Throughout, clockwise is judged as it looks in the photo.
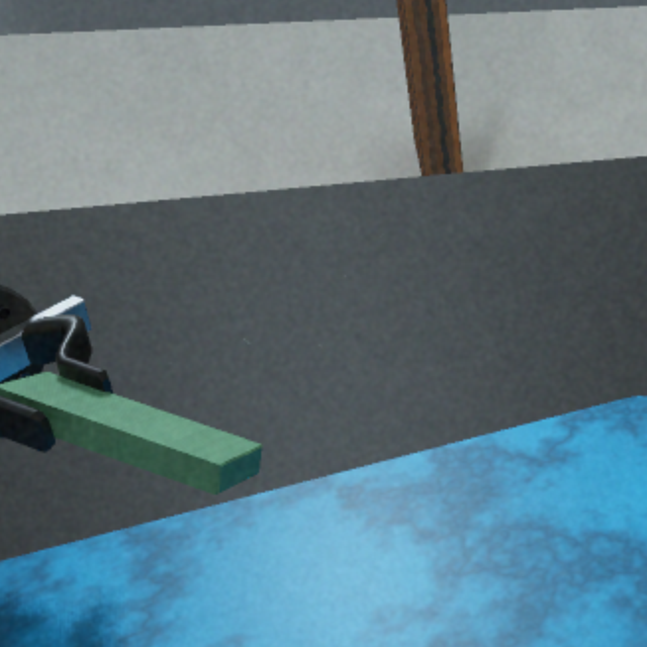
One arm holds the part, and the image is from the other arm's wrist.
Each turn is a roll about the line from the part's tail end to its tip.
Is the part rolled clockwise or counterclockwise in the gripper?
clockwise
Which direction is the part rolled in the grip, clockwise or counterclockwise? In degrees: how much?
clockwise, 19 degrees
